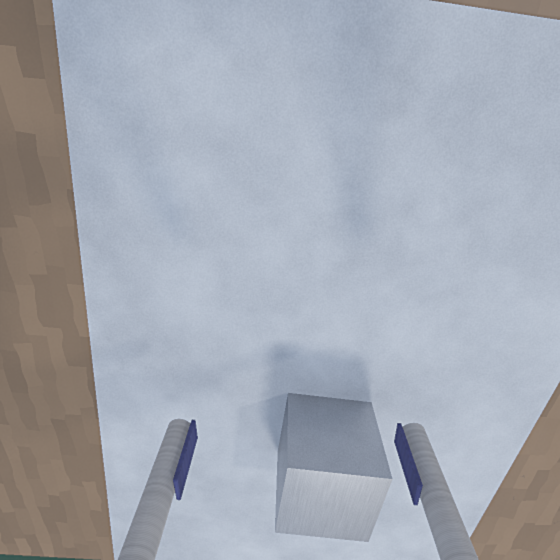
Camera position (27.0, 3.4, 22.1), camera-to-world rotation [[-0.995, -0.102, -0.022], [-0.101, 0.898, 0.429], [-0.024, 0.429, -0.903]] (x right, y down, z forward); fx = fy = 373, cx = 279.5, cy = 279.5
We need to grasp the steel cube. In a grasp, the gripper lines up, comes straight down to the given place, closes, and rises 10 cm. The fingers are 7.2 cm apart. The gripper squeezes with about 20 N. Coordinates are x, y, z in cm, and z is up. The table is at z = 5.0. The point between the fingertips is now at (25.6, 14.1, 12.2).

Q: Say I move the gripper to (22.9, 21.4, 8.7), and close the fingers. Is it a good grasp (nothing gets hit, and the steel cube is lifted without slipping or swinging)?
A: Yes
